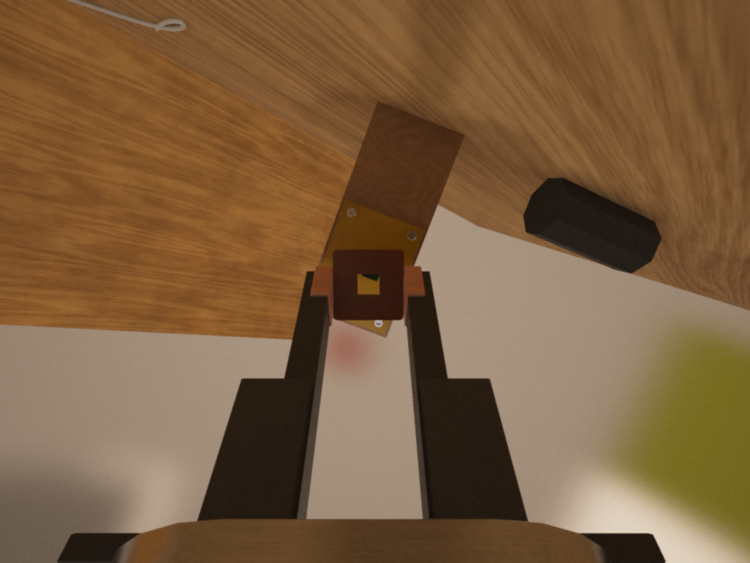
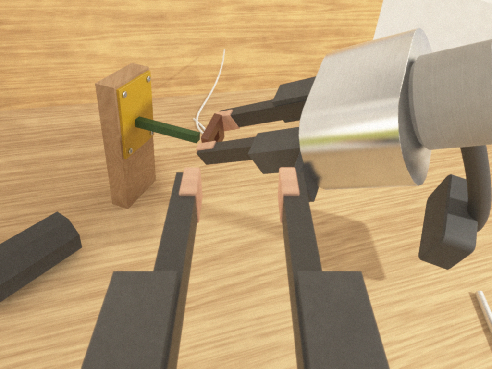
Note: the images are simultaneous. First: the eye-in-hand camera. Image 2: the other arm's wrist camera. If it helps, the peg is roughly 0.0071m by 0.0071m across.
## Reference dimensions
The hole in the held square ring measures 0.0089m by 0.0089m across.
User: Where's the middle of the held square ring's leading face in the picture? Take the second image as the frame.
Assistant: x=209, y=136
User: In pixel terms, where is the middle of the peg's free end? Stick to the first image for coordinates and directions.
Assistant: x=372, y=271
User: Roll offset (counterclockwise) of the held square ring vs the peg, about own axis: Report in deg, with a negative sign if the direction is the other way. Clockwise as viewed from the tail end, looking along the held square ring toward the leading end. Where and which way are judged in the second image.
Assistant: 21
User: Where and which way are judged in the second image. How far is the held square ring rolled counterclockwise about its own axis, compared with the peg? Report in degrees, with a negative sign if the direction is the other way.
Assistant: 21
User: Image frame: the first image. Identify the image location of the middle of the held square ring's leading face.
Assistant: x=368, y=283
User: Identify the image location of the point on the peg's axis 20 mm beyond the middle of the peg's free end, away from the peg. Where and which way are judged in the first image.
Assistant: x=371, y=275
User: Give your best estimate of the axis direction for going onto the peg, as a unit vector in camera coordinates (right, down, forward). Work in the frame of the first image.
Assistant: [0.00, -0.12, 0.99]
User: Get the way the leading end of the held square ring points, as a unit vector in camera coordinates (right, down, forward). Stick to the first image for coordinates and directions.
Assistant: [0.00, -0.12, 0.99]
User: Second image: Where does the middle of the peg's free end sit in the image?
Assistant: x=198, y=137
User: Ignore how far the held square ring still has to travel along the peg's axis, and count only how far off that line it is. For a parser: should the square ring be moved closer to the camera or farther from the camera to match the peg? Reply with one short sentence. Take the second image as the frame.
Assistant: It should be moved farther from the camera.
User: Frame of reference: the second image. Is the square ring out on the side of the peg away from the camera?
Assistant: No
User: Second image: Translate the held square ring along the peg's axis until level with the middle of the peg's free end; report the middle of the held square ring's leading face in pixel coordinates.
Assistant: x=198, y=133
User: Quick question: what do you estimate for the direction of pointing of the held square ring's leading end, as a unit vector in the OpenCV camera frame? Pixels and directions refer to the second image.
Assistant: [-0.94, -0.27, 0.23]
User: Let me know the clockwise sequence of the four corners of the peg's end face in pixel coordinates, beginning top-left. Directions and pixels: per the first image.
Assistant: x=367, y=260, x=382, y=266, x=377, y=281, x=361, y=275
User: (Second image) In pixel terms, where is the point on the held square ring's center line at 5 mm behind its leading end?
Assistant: x=215, y=137
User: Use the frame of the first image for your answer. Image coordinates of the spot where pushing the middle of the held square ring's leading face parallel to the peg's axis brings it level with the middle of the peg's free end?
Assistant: x=368, y=280
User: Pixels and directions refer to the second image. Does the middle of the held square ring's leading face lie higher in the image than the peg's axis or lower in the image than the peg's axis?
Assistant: Higher
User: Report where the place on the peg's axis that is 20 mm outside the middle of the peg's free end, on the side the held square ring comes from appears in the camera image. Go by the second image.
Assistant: x=220, y=143
